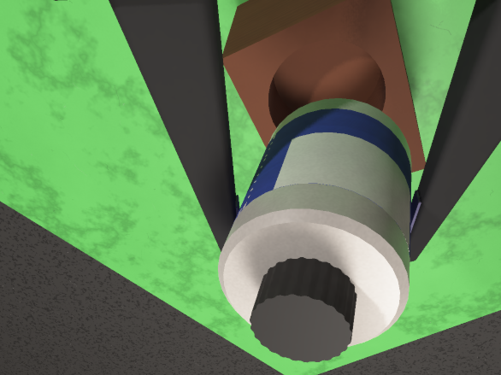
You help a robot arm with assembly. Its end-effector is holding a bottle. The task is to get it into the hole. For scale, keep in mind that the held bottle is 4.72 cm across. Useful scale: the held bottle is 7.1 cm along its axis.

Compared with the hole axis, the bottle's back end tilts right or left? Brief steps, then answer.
Leading end at [336, 168]
50 mm back along its center line: [313, 269]
If it were straight, that would be at [337, 283]
The difference has a component of 23.8 px left
At about 3.87 px/mm, that's 23.8 / 3.87 = 6.1 mm
Its back end leans asin(6.1 / 50) = 7° that way, so its leading end points right
Final answer: Left

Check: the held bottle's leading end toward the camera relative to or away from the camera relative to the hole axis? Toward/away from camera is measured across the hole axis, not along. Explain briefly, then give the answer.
Leading end at [336, 168], hole at [325, 101]
Gap along the axis ≈ 56.2 mm
Pushed straight in, it lands at [335, 83]
Its miss has a component of 18.0 px toward the camera
Scale that way ≈ 2.38 px/mm
Offset = 18.0 / 2.38 = 7.6 mm
Final answer: Toward

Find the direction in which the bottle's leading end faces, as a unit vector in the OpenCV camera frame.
[0.23, -0.72, 0.65]

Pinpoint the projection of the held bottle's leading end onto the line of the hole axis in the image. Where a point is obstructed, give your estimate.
[324, 187]
